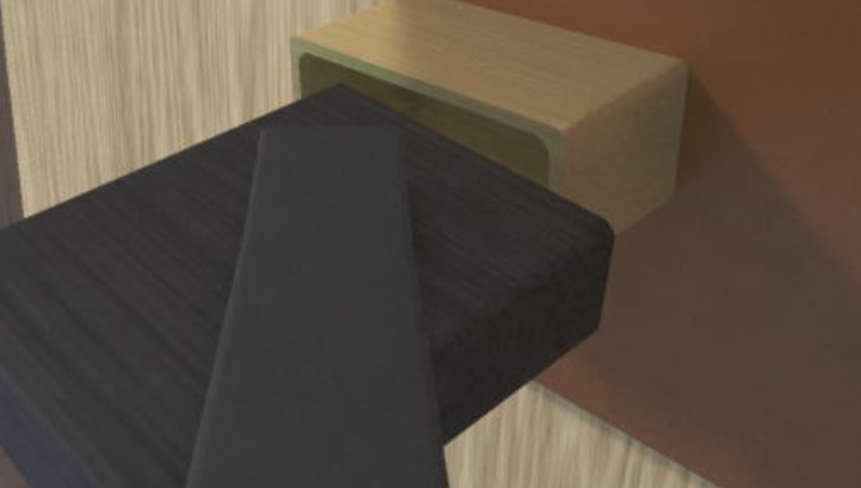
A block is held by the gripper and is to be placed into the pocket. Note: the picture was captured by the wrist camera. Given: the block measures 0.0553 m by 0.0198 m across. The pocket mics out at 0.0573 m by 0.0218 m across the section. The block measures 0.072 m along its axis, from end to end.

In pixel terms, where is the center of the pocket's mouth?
(410, 147)
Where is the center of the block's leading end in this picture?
(456, 196)
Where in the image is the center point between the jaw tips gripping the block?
(332, 233)
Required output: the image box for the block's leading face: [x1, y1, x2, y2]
[338, 81, 615, 331]
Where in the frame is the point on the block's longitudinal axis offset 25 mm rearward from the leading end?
(334, 265)
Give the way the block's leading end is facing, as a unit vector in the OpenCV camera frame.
[0.76, -0.37, 0.54]
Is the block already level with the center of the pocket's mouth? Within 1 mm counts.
no
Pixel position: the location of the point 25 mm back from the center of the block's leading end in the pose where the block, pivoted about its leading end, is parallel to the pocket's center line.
(336, 263)
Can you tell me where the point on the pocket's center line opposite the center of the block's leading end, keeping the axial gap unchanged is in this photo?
(374, 165)
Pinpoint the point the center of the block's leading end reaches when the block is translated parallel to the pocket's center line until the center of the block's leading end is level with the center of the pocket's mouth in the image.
(492, 176)
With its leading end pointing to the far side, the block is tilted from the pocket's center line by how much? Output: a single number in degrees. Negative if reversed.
-1.5
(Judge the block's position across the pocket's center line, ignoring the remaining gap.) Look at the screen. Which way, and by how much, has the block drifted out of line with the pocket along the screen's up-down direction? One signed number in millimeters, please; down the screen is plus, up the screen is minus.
+10.5 mm
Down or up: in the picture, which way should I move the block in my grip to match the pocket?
up
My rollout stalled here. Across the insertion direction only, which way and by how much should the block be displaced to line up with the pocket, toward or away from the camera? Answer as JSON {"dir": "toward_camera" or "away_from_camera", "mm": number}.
{"dir": "away_from_camera", "mm": 14.8}
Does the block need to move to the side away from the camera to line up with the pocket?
Yes
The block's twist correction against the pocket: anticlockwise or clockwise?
The twist correction is anticlockwise.
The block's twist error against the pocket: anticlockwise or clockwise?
The twist error is clockwise.
